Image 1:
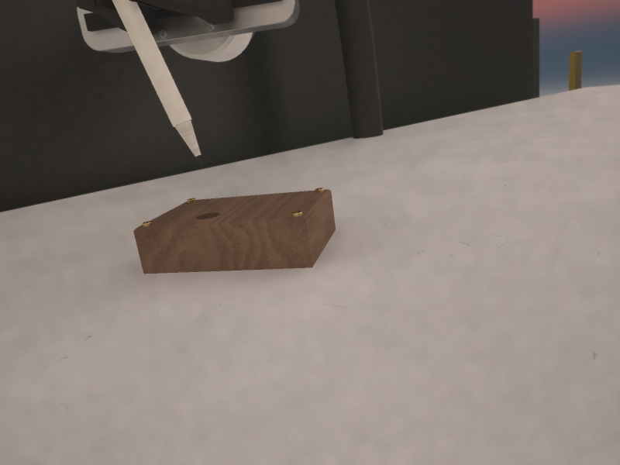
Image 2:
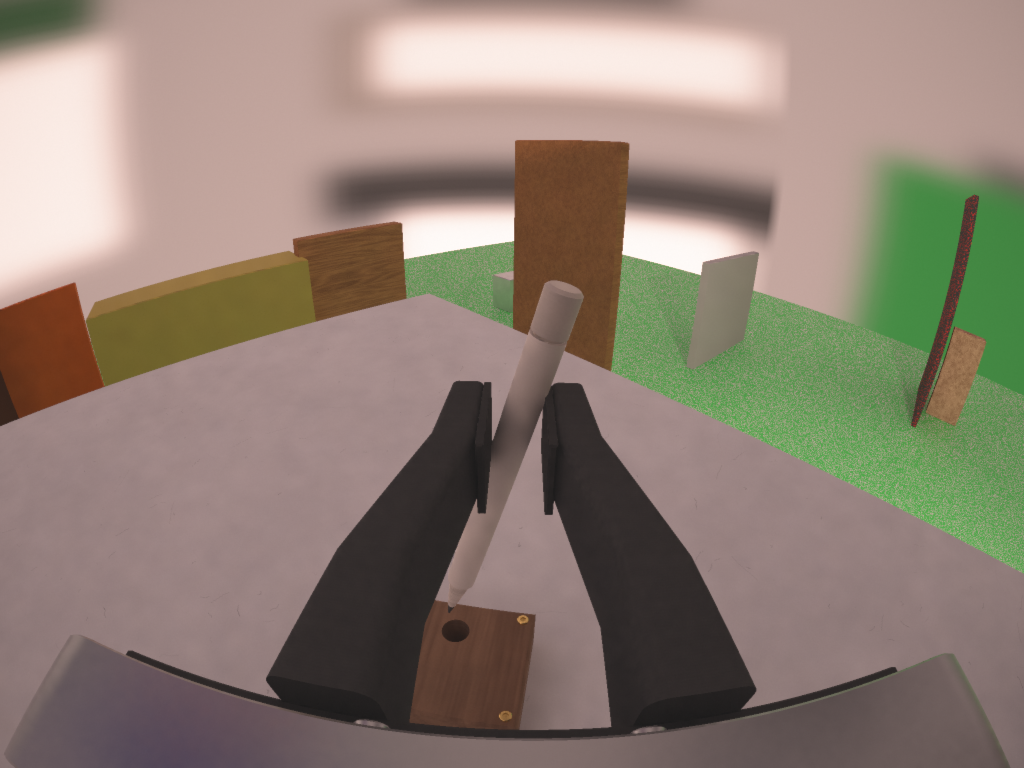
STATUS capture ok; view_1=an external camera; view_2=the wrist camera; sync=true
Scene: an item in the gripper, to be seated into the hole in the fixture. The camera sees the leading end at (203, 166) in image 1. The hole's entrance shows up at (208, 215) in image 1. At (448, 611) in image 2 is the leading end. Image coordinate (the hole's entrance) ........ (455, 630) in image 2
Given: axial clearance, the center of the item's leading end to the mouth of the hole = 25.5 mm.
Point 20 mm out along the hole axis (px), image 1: (200, 178)
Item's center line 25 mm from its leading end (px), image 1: (182, 121)
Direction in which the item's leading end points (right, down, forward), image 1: [0.39, 0.89, 0.23]
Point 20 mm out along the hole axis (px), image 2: (452, 606)
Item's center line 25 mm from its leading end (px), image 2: (461, 577)
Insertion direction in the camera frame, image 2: [-0.01, 0.89, 0.46]
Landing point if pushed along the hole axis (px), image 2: (453, 642)
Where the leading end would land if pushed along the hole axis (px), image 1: (212, 212)
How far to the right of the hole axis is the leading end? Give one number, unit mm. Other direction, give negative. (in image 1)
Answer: 2.5
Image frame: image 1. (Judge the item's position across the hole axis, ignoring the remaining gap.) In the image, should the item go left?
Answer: Yes
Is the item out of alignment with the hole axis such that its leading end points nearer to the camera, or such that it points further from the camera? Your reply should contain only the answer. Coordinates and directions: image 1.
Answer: Nearer
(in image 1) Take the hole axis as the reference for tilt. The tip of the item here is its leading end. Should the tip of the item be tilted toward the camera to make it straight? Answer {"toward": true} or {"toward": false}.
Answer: {"toward": false}
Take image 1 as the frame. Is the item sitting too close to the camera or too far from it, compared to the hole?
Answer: Too far
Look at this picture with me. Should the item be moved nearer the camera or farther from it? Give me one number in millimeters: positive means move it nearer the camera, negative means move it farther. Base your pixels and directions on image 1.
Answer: +6.2 mm
